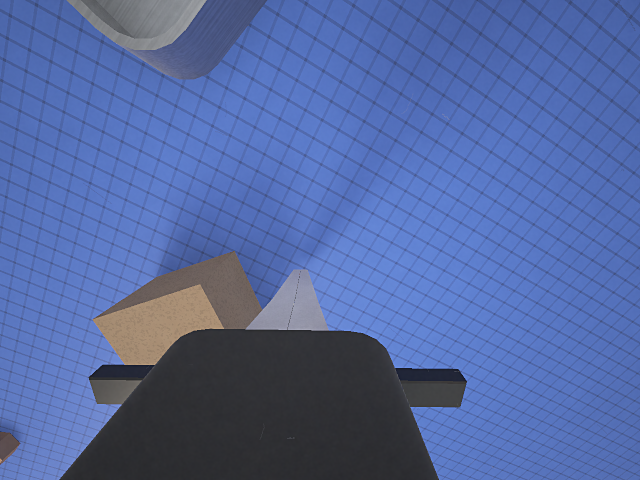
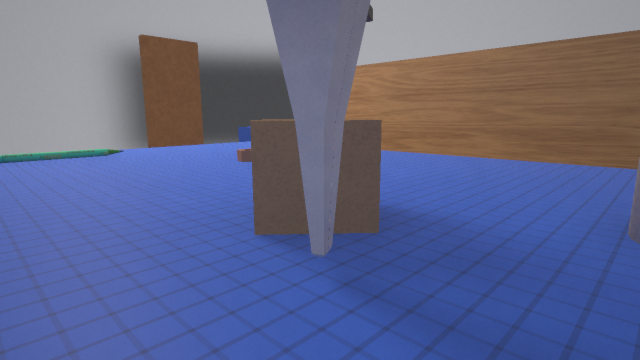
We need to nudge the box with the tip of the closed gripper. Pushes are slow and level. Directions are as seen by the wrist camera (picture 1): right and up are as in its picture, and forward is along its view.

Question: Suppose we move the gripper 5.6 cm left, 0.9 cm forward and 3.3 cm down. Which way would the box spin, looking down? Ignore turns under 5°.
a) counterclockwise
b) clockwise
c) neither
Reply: b
